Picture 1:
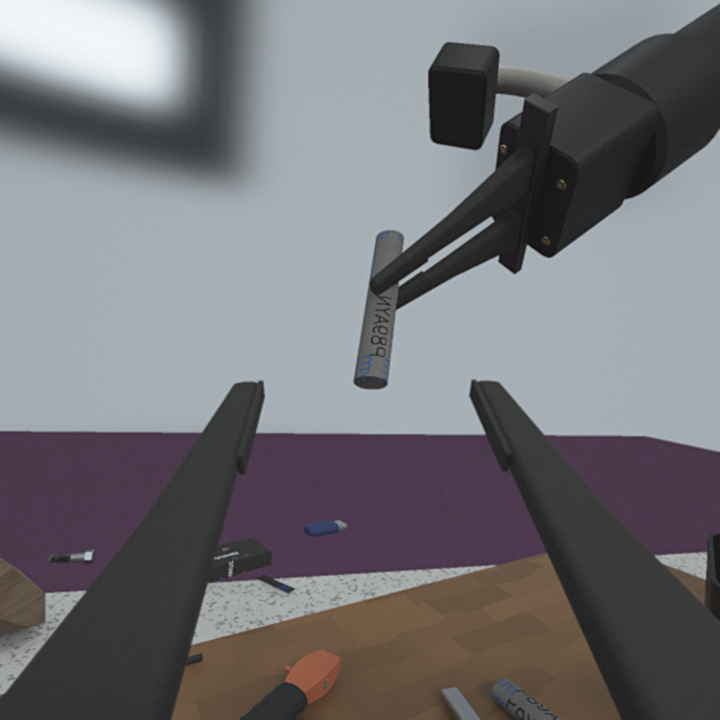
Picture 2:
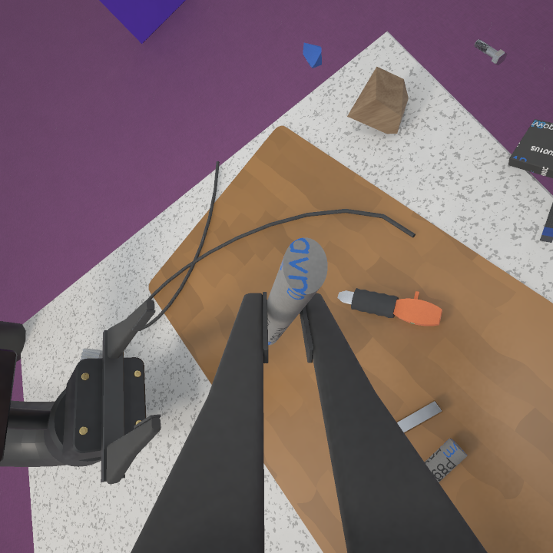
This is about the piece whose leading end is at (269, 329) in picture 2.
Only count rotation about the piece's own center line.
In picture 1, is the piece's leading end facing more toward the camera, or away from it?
toward
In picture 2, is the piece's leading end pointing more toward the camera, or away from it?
away
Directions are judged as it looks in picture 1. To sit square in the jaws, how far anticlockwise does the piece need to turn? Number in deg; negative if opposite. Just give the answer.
-5
